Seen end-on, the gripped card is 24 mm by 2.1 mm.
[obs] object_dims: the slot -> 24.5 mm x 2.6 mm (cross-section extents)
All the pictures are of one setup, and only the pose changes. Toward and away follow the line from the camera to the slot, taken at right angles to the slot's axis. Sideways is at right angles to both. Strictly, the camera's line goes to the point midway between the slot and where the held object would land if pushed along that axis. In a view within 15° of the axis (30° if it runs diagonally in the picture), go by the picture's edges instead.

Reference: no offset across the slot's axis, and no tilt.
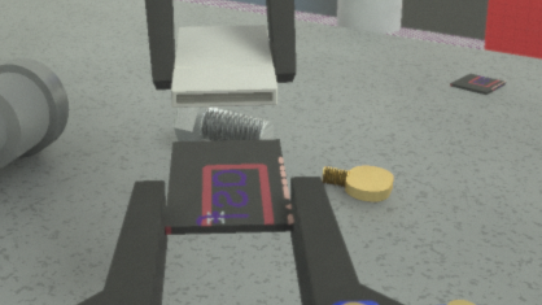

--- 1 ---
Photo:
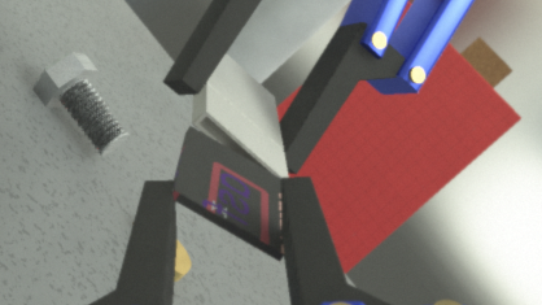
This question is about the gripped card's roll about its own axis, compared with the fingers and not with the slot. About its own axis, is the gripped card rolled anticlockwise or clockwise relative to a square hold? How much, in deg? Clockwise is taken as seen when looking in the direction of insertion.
clockwise, 32 deg
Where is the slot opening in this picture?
x=241, y=153

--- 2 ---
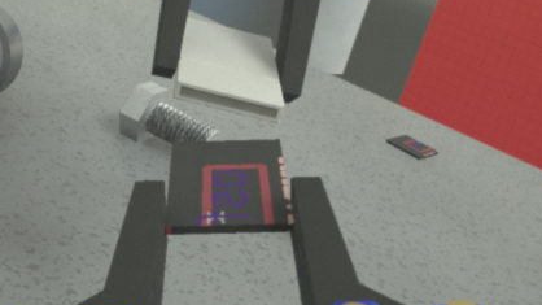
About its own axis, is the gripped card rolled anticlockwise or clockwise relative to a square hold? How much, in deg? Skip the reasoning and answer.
0 deg
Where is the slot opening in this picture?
x=228, y=102

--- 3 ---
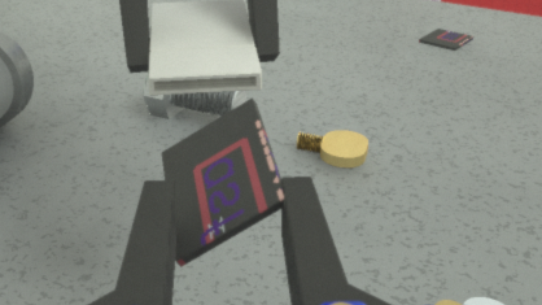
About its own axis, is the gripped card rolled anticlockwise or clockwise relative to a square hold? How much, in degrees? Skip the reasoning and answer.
anticlockwise, 30 deg
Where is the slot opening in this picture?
x=205, y=83

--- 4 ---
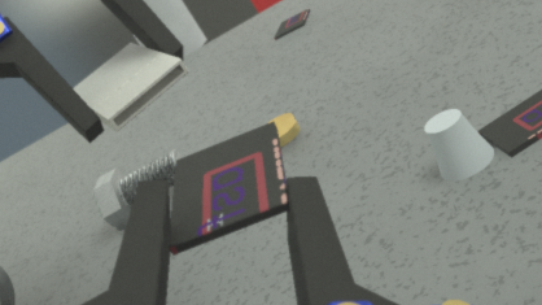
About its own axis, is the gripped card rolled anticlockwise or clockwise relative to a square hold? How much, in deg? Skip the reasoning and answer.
anticlockwise, 22 deg
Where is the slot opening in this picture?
x=149, y=94

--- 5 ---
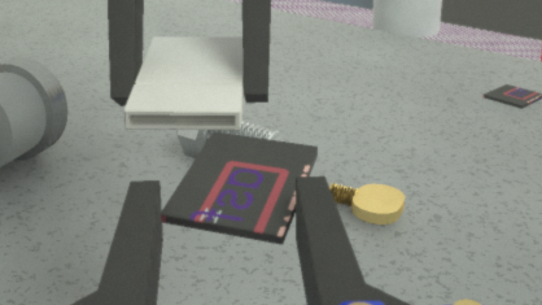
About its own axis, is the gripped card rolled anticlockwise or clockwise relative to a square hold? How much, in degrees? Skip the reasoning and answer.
0 deg
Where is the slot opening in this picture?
x=182, y=120

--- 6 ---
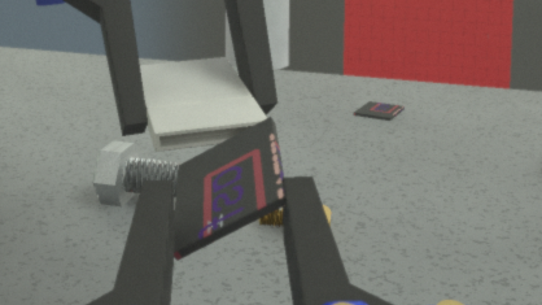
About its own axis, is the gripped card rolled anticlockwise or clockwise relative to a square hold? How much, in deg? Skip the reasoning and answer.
anticlockwise, 29 deg
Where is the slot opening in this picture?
x=212, y=135

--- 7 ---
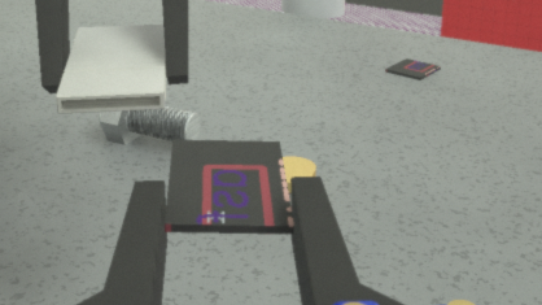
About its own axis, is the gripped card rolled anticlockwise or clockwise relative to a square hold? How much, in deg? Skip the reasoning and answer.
clockwise, 3 deg
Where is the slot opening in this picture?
x=110, y=103
